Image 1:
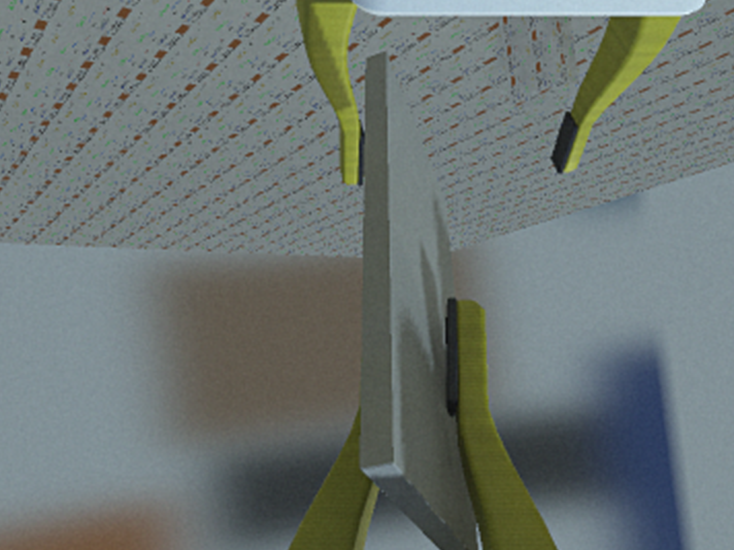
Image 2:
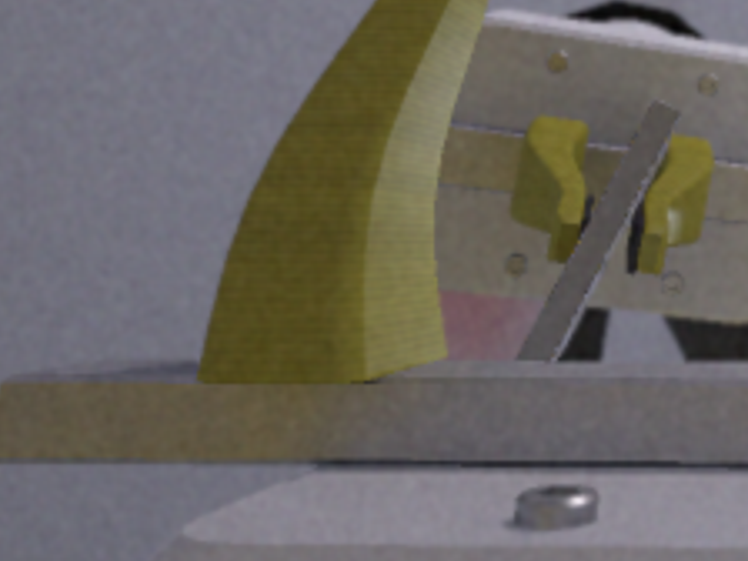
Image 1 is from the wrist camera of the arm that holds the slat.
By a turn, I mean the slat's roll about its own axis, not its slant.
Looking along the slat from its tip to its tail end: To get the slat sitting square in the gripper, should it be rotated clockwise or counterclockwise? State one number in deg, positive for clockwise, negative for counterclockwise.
-19
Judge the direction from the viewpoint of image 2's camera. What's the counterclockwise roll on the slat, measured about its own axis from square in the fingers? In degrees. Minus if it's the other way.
-19
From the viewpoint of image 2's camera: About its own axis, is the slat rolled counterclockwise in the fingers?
No
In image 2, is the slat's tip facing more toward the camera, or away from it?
Toward
